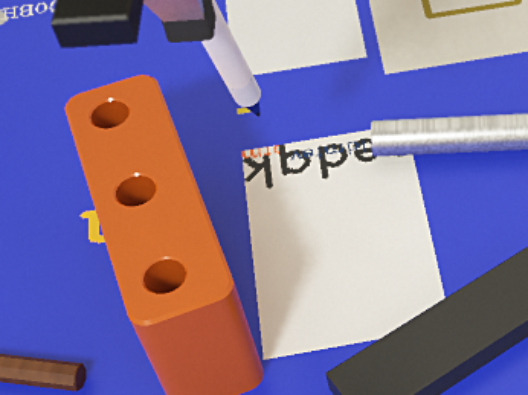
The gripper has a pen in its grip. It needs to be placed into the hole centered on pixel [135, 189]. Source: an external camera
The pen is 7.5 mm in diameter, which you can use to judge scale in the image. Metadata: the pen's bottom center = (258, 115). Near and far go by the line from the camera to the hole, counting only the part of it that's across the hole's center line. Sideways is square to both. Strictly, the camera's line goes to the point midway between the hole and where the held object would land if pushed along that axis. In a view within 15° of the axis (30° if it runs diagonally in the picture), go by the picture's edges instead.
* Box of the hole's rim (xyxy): [115, 174, 155, 205]
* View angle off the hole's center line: 43.0°
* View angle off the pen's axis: 29.1°
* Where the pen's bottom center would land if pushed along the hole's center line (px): (260, 120)
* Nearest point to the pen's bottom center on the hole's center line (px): (133, 184)
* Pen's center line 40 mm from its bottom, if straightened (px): (231, 6)
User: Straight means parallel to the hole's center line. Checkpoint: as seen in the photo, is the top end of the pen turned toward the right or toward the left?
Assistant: left
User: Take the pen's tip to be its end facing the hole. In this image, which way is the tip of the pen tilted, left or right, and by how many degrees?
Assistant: Right, 8.2 degrees
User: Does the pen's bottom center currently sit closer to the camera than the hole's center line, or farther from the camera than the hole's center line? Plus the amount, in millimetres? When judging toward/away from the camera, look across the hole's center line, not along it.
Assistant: Farther, 11.6 mm
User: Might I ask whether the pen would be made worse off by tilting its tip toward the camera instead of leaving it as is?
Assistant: No
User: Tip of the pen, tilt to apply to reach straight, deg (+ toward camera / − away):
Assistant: 15.8°
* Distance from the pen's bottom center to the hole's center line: 39.8 mm
